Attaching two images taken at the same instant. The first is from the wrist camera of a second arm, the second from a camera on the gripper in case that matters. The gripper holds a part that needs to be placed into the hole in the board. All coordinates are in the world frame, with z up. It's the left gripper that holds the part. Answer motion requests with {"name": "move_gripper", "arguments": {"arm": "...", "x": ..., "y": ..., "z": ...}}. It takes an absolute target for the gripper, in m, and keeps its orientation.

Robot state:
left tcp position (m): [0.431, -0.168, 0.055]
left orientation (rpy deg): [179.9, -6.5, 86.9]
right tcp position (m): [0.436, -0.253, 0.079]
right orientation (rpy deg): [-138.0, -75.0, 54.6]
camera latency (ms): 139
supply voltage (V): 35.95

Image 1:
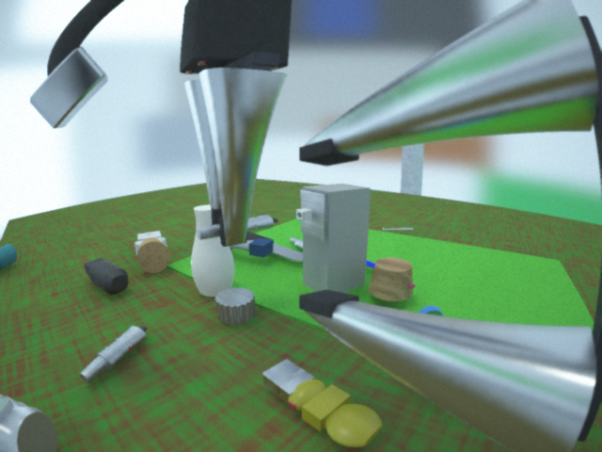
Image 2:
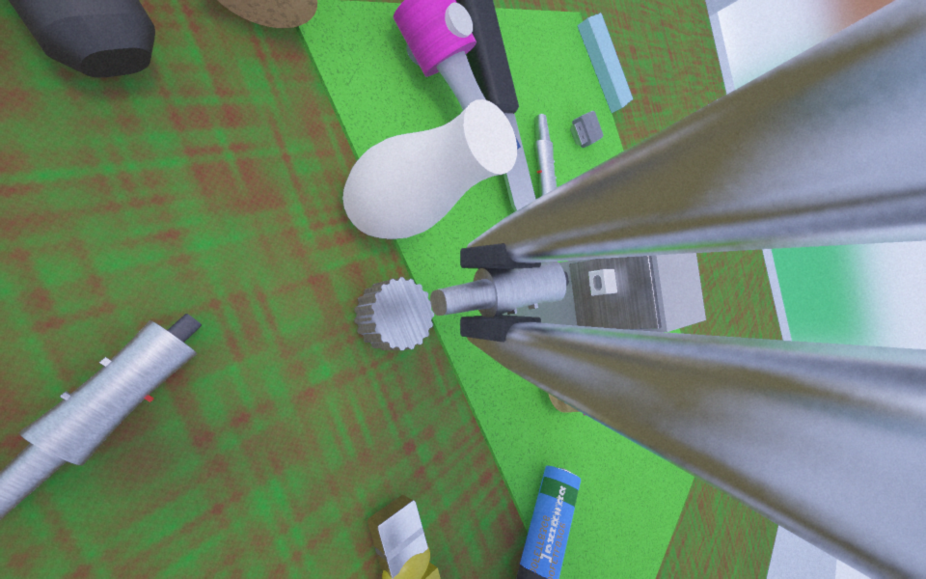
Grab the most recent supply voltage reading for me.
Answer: 35.95 V
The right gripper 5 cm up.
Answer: {"name": "move_gripper", "arguments": {"arm": "right", "x": 0.436, "y": -0.253, "z": 0.129}}
